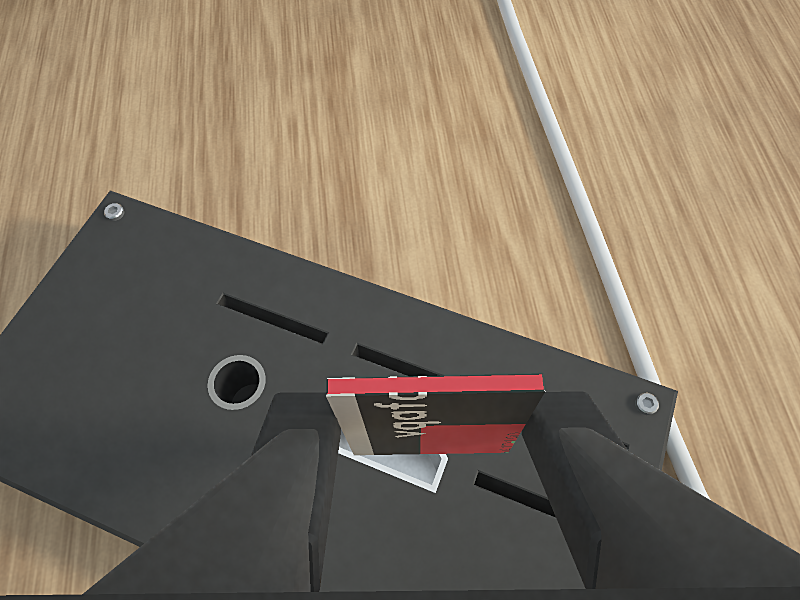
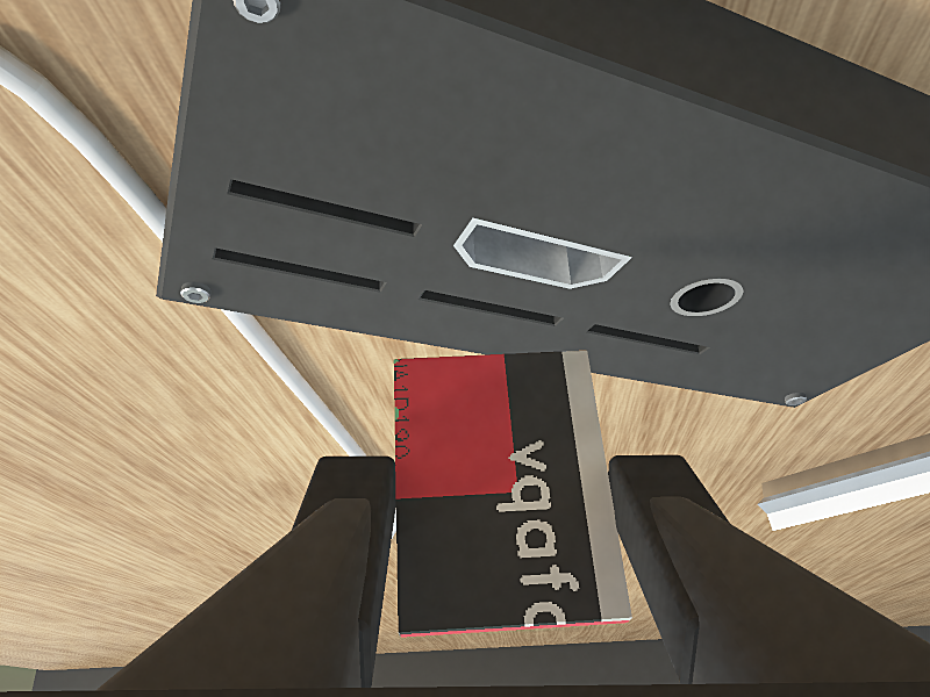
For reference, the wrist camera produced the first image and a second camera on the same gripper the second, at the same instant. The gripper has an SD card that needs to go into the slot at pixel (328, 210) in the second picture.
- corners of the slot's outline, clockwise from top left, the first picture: x=478, y=471, x=609, y=523, x=606, y=537, x=474, y=484
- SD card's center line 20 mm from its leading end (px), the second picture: x=504, y=514
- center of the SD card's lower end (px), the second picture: x=490, y=357
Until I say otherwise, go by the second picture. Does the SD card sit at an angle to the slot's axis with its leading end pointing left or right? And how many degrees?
1° left
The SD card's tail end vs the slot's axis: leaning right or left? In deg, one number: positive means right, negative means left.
1
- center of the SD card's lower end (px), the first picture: x=430, y=447
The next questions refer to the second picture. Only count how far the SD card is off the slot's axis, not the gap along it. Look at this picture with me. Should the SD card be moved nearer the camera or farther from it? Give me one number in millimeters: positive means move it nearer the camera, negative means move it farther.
+4.6 mm
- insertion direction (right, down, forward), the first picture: [0.01, 0.46, 0.89]
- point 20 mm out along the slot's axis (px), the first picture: x=566, y=481
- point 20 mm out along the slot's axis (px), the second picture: x=319, y=345
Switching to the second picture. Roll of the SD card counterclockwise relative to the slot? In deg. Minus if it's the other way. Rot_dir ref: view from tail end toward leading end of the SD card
23
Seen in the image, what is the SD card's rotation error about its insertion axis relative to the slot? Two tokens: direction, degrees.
anticlockwise 23
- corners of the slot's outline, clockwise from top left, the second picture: x=232, y=180, x=419, y=225, x=413, y=235, x=229, y=193
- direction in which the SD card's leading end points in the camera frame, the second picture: [-0.06, -0.87, 0.50]
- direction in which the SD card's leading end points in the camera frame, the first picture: [0.03, 0.43, 0.90]
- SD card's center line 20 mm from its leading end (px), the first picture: x=433, y=413
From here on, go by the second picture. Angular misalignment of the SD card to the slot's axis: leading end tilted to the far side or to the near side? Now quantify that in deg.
2° to the far side
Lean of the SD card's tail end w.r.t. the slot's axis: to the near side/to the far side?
near side
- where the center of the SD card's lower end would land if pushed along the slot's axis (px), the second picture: x=482, y=233
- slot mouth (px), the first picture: x=540, y=503
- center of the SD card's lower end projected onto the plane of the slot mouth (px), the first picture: x=426, y=473
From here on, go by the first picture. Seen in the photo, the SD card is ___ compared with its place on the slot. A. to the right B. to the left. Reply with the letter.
B
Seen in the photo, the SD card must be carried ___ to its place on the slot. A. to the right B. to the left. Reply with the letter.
A
